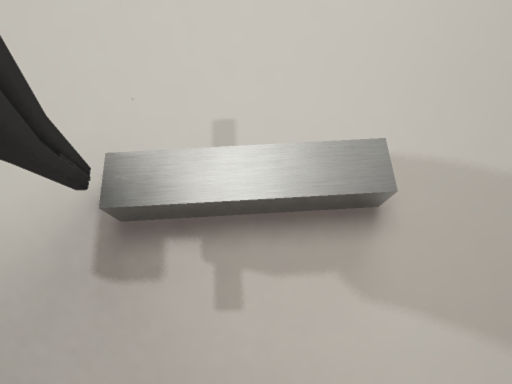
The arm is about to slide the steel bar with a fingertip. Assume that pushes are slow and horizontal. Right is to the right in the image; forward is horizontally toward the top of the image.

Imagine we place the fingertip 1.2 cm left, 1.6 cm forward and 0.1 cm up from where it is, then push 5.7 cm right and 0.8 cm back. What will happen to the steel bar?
It slides along with almost no turn.
